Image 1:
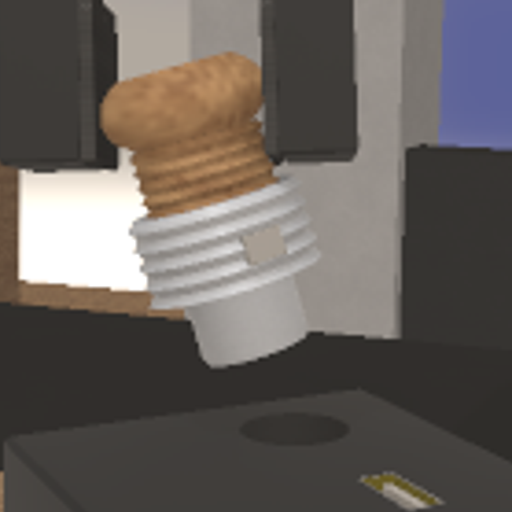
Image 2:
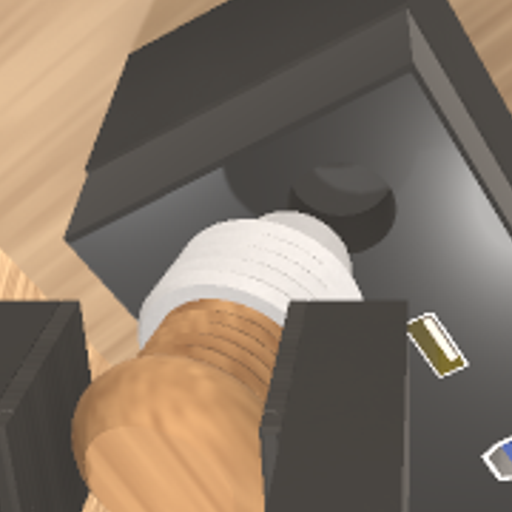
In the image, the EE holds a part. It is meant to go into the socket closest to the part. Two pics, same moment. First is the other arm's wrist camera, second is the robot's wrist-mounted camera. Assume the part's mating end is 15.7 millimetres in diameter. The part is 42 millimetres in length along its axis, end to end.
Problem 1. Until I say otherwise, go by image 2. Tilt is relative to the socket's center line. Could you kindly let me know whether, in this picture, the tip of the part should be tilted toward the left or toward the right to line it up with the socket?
The tip should be tilted toward the left.
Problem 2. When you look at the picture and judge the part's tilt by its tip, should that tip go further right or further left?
The tip should go further left.
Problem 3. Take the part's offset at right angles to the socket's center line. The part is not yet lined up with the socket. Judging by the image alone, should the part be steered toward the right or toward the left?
Toward the right
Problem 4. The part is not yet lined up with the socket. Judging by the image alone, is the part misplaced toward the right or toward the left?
Toward the left
